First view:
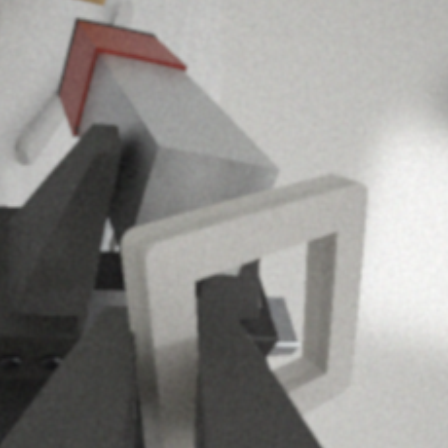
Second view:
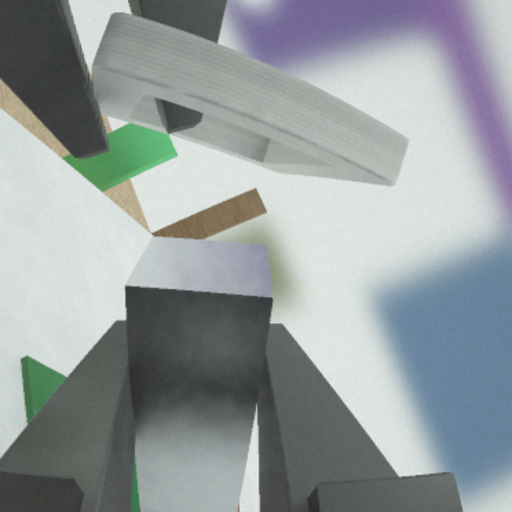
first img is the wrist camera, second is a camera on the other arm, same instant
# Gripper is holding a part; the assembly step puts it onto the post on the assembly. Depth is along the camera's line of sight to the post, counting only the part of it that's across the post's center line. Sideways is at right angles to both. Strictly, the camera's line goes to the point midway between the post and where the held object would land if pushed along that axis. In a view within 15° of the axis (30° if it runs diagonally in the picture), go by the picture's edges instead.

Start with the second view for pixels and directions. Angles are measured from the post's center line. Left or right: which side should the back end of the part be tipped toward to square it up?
Left
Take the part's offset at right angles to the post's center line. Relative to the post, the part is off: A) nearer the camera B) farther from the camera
A
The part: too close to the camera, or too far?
Too close
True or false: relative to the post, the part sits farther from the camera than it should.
False
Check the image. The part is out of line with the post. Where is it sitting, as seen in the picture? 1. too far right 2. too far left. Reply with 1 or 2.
1
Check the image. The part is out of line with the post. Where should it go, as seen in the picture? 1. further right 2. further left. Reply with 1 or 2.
2
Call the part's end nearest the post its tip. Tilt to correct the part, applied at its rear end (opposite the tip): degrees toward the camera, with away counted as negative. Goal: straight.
14.6°
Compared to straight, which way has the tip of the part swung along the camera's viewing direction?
Toward the camera
